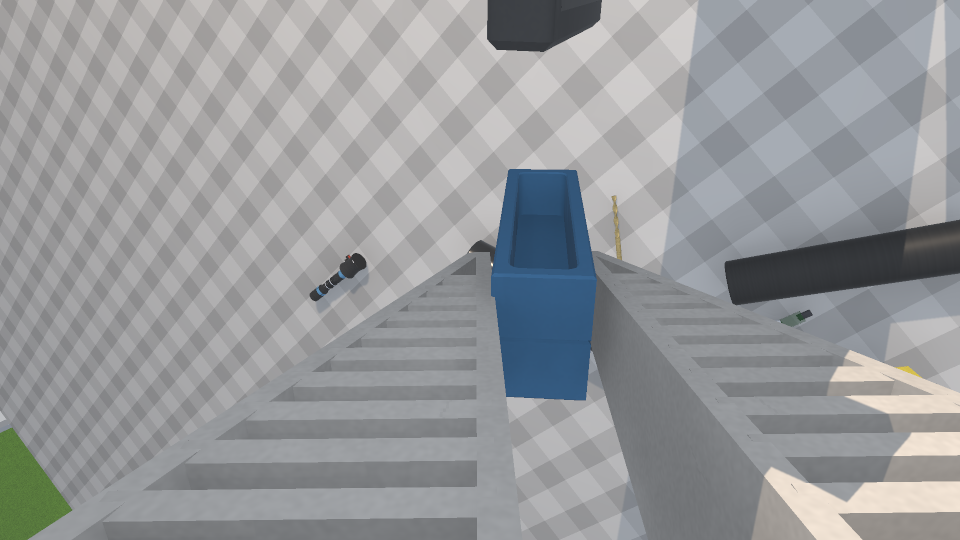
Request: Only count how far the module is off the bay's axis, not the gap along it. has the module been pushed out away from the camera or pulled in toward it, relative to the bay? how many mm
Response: pushed out away from the camera, 6 mm
